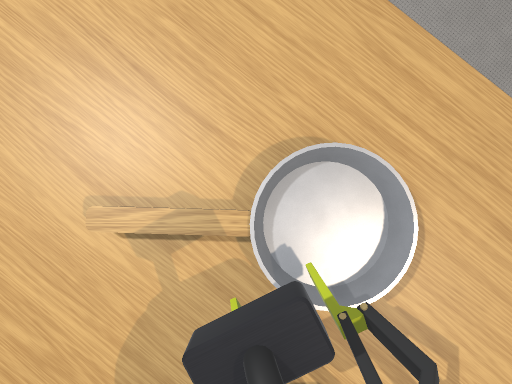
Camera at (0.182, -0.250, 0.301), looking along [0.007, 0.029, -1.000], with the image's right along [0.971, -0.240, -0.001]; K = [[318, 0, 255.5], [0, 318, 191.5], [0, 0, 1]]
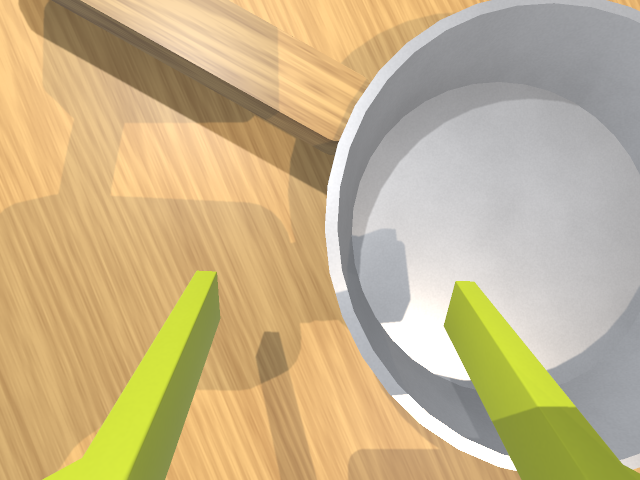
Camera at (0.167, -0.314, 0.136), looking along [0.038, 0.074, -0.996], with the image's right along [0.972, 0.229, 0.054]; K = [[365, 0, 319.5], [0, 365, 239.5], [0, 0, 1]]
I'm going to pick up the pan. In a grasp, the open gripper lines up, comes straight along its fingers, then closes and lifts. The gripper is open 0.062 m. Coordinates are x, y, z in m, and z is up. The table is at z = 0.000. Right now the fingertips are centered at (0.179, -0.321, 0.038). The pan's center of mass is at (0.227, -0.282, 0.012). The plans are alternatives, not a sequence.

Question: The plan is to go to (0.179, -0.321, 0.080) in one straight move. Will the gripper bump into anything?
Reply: No

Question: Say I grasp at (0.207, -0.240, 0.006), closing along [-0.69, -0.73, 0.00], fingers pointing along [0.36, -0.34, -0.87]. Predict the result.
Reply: A finger hits the pan on the way in.
